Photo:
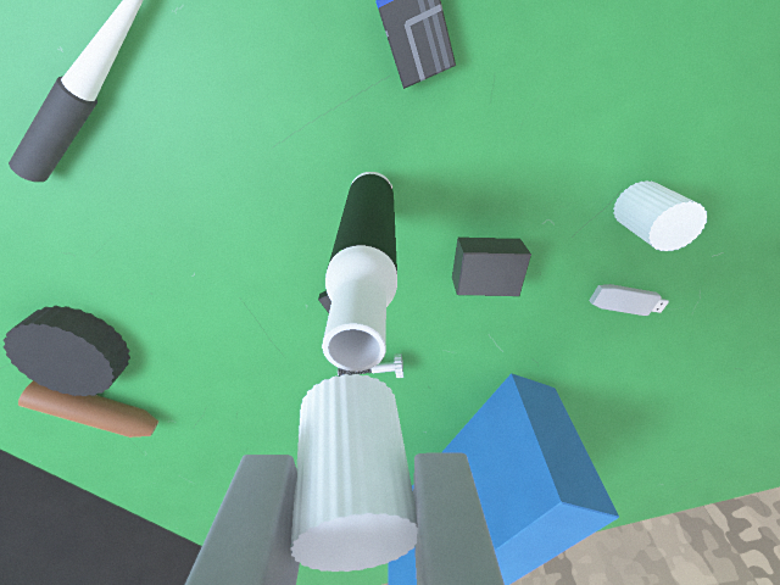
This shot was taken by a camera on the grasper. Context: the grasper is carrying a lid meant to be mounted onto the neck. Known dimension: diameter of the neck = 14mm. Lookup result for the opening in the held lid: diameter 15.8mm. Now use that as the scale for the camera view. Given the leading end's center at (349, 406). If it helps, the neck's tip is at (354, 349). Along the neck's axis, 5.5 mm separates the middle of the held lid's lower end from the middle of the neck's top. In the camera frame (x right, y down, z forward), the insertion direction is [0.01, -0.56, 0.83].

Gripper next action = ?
Tilt the lid's back end 8° to the left, pivoting on its leading end. Shift the lid 12.5 mm toward the viewer. Then push it straight on.
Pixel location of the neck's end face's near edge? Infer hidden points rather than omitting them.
(356, 324)
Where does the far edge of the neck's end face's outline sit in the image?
(351, 371)
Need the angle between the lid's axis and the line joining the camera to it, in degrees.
52
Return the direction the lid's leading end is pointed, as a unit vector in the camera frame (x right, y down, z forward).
[-0.13, -0.57, 0.81]
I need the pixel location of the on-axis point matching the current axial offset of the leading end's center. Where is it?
(352, 367)
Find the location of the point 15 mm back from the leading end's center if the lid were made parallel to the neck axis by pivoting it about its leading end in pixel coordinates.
(342, 470)
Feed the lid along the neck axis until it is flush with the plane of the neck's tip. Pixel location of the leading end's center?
(351, 388)
